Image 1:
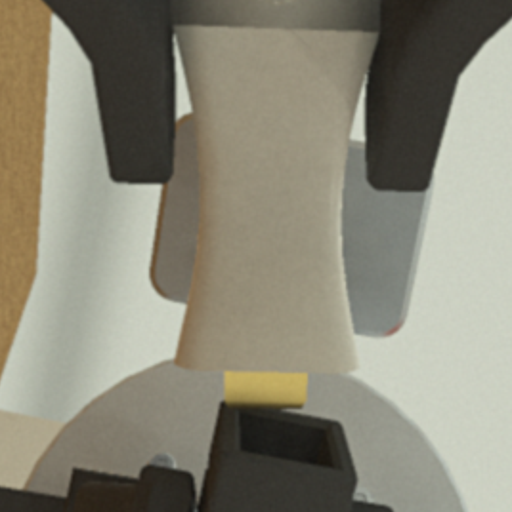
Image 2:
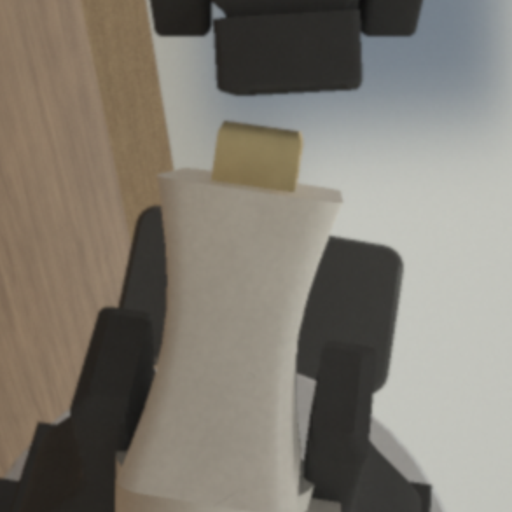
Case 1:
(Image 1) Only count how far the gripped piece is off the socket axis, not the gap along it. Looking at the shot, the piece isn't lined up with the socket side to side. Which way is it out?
Left
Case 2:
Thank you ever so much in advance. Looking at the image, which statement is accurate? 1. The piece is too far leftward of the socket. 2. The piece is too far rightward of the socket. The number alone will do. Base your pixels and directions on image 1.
1
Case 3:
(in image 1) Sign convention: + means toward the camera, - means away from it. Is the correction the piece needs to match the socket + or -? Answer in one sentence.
The correction is +.
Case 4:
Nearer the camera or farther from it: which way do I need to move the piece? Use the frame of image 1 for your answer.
Nearer the camera.
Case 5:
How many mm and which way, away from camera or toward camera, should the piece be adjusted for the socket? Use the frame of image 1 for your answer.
1.6 mm toward the camera.
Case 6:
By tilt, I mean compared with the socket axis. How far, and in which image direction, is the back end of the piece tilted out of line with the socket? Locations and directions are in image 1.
11° to the left
